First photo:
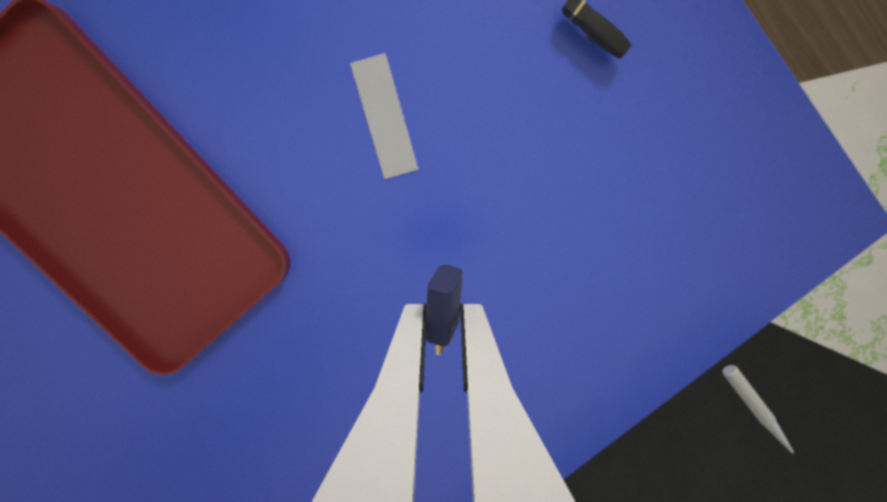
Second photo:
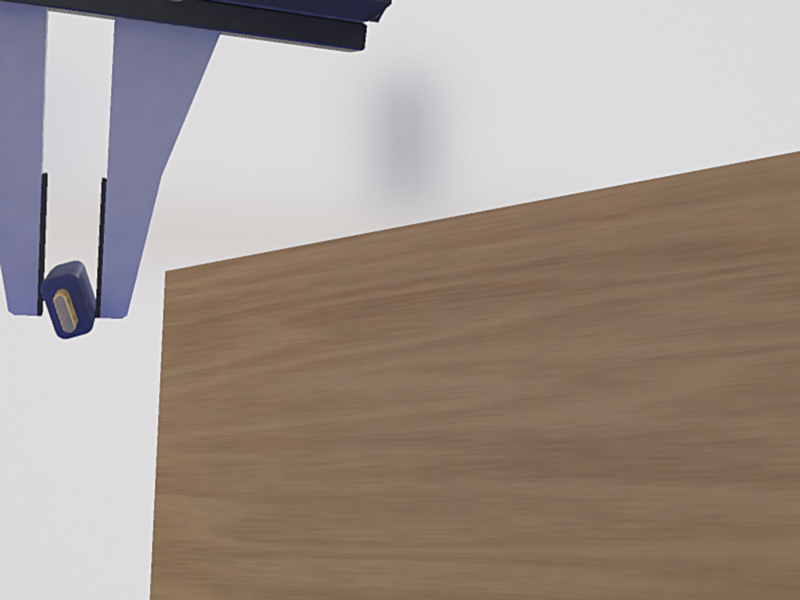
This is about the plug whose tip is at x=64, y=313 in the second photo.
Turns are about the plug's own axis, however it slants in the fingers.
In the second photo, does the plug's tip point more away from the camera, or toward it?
toward

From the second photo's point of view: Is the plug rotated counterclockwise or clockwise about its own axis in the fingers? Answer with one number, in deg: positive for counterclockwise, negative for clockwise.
+20

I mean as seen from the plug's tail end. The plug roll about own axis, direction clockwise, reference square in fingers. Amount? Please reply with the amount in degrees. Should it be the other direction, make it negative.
+20
